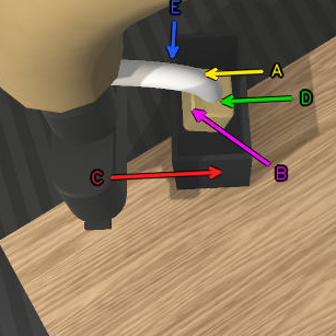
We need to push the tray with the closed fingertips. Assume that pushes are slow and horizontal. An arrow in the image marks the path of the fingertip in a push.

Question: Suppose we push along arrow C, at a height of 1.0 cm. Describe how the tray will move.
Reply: It slides, and turns counterclockwise by about 35° (seen from above).
